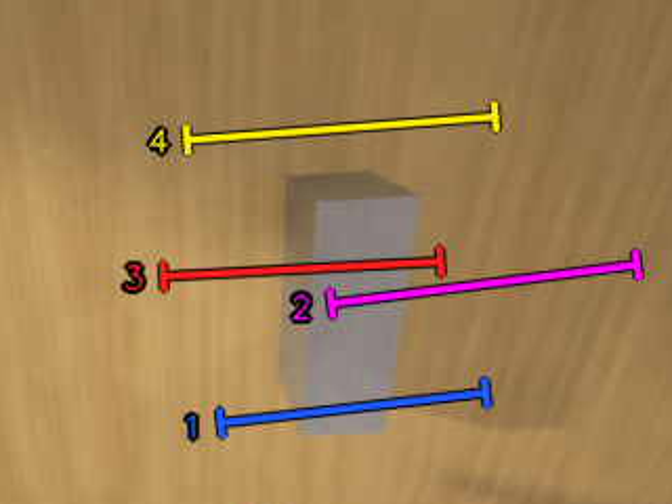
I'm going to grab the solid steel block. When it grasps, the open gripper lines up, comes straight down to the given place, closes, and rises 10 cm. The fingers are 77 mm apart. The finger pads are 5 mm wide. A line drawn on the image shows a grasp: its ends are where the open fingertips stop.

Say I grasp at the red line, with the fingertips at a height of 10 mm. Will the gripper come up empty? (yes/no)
no
